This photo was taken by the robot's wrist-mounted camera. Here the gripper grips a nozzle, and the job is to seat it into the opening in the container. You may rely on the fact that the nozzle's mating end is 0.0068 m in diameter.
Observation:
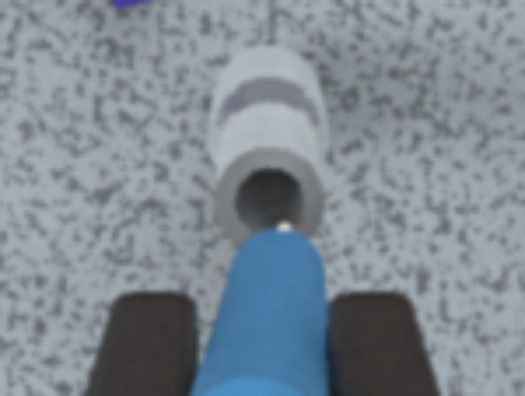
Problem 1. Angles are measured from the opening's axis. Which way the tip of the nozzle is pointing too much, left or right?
It points too much to the right.
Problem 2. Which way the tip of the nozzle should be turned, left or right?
It should be turned to the left.
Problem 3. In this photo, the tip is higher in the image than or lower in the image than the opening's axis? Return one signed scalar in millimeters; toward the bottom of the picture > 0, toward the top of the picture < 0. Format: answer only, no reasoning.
2.6
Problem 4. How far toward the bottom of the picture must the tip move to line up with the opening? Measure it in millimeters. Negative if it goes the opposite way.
-2.6
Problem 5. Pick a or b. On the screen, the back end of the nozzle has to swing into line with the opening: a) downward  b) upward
a
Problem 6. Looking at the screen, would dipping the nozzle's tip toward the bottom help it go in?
No
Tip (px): [284, 228]
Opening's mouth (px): [269, 202]
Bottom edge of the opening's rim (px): [269, 237]
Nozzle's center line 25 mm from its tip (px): [279, 263]
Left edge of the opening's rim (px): [234, 202]
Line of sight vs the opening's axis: 12°
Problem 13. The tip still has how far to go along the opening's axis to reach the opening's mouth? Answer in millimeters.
Hard to tell from nearly end-on: about 0 to 22 mm. A side view would settle it.
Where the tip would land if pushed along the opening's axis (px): [284, 223]
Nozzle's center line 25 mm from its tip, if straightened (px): [287, 281]
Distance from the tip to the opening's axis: 3.2 mm
